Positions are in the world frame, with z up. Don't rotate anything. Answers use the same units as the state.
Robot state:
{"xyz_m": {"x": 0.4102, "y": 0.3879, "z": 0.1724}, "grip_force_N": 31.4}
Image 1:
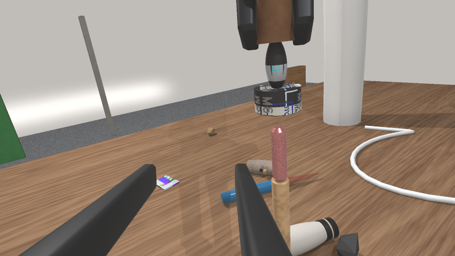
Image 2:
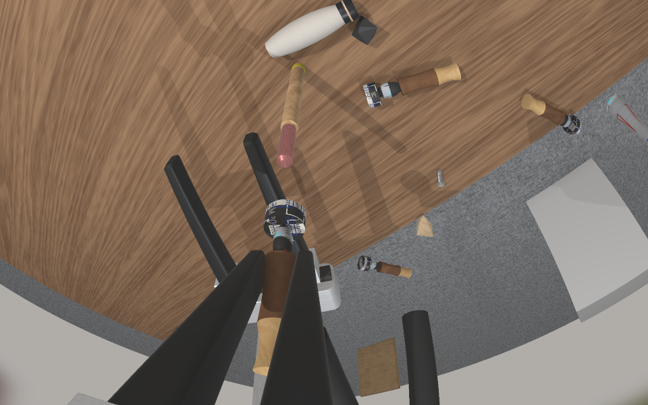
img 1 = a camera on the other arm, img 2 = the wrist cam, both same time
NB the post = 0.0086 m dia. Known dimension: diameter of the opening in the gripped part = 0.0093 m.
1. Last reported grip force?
31.4 N

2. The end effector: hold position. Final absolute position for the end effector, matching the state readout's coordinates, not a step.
{"x": 0.4102, "y": 0.3879, "z": 0.1724}
